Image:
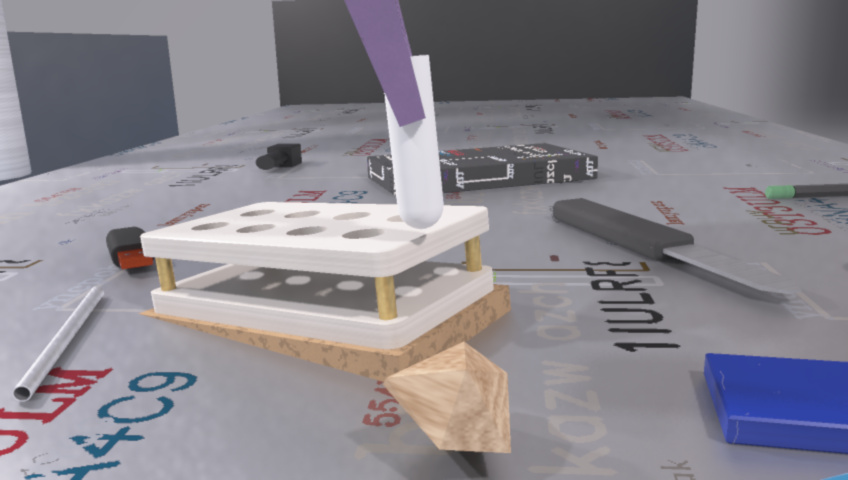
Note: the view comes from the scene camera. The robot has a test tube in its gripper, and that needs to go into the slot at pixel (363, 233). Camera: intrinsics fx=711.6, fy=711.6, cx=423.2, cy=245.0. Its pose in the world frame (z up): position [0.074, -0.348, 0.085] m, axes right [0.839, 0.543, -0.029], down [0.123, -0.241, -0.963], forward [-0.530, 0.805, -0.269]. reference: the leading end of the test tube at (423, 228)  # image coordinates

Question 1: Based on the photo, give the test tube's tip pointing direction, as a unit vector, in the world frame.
[0.09, 0.01, -1.00]

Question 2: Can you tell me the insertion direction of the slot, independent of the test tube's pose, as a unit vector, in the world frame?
[0.08, 0.00, -1.00]

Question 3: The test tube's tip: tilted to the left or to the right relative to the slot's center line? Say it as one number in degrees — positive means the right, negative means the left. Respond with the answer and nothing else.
+1

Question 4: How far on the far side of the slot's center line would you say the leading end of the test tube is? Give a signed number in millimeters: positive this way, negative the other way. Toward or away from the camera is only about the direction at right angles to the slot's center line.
-15.2

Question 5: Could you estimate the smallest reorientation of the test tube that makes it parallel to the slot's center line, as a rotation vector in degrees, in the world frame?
[0, 1, 0]

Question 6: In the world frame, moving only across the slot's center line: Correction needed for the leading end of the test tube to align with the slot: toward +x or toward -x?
-x

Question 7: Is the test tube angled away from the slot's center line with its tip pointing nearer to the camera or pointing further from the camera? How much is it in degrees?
0 degrees

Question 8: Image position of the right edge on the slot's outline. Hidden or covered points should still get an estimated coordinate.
(385, 231)

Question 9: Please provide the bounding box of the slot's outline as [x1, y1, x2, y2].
[341, 228, 385, 238]

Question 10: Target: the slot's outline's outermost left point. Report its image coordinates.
(341, 235)

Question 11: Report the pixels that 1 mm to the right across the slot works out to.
3.5

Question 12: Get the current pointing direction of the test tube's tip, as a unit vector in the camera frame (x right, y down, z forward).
[0.10, 0.97, 0.23]

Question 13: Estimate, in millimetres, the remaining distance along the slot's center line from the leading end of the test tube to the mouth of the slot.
2.9 mm

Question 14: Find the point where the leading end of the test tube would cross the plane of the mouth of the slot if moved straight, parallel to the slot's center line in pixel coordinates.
(424, 238)

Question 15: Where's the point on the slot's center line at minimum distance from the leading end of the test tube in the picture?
(362, 223)

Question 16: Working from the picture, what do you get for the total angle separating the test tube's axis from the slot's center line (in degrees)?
1 degree
